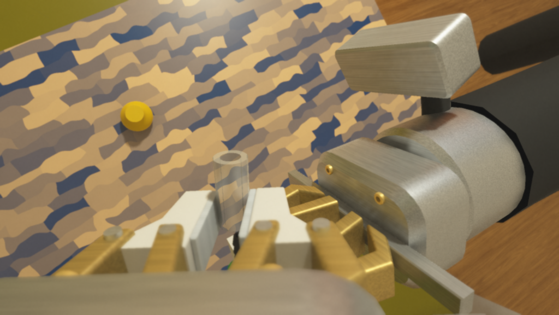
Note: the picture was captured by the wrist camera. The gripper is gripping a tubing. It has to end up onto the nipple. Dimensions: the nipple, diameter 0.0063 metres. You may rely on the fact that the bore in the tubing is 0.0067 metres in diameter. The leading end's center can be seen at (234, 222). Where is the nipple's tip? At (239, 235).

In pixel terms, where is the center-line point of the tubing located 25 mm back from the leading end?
(230, 157)
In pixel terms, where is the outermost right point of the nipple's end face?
(246, 234)
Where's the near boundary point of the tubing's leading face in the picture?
(235, 232)
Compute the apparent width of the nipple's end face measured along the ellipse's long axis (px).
13 px
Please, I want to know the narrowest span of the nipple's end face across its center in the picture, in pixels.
8 px
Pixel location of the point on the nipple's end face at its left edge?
(233, 236)
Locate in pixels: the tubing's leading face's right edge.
(250, 220)
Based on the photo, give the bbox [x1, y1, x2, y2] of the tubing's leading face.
[218, 213, 250, 232]
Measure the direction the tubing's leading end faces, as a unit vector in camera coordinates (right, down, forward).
[-0.01, 0.91, 0.41]
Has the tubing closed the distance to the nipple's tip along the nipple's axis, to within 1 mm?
No
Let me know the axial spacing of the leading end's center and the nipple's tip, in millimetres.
8.9 mm
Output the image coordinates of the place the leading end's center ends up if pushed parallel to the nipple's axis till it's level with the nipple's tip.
(237, 243)
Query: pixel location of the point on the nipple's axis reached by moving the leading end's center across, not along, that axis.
(237, 215)
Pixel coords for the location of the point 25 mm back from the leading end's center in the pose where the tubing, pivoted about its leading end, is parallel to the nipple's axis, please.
(227, 157)
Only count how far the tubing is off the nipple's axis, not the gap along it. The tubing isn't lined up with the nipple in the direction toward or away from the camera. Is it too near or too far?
Too near
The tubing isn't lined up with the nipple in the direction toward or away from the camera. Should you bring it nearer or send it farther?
Farther
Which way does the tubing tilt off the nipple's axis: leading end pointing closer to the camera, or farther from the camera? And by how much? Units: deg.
Farther, 2 degrees
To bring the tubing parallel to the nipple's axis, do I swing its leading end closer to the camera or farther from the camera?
Closer
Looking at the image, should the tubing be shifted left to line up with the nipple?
No
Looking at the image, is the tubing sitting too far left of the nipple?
Yes
